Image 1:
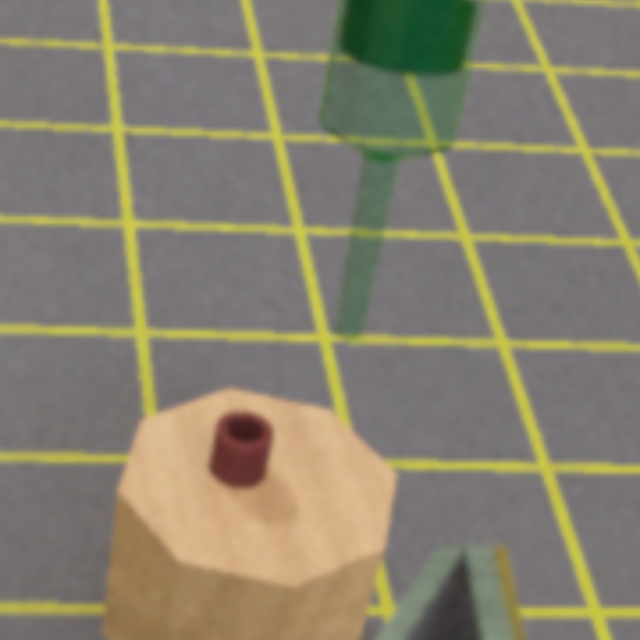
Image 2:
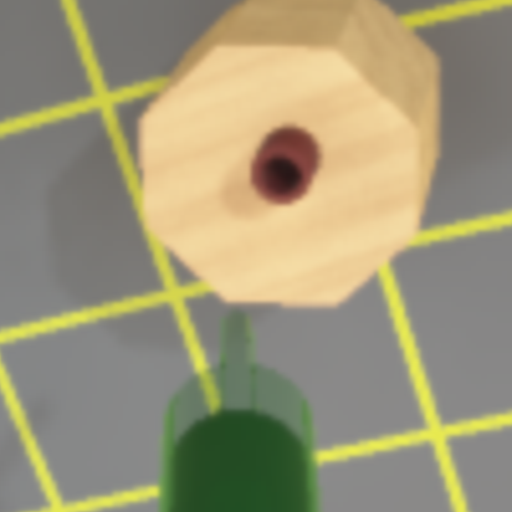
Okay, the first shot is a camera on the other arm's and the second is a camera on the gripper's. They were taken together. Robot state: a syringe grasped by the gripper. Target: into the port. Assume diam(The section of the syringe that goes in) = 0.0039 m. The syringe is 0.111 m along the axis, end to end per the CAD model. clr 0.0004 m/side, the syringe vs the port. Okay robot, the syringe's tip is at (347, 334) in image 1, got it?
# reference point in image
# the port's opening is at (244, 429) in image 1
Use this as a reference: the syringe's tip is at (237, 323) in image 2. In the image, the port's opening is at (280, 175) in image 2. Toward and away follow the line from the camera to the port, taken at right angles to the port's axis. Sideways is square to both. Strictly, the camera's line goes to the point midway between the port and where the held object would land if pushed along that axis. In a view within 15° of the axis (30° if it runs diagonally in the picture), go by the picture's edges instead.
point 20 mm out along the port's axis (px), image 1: (267, 299)
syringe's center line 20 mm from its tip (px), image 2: (237, 407)
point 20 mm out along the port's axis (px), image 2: (248, 245)
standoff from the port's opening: 18.8 mm
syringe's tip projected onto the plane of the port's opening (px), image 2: (267, 252)
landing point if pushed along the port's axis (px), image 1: (321, 456)
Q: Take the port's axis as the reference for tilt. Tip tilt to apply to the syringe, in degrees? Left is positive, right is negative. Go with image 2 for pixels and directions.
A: -9°
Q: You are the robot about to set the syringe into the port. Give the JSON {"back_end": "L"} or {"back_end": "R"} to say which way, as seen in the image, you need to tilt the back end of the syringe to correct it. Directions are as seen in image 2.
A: {"back_end": "L"}
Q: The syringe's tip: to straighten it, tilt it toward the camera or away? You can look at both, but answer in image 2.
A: Toward, by 6°.
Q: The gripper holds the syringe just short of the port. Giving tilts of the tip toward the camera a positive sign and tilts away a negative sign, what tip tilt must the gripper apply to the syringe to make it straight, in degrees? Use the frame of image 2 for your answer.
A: +6°
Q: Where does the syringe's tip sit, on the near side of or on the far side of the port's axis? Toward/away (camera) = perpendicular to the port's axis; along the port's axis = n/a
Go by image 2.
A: far side
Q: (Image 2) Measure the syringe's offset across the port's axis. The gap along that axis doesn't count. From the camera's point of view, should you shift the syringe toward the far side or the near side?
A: The near side
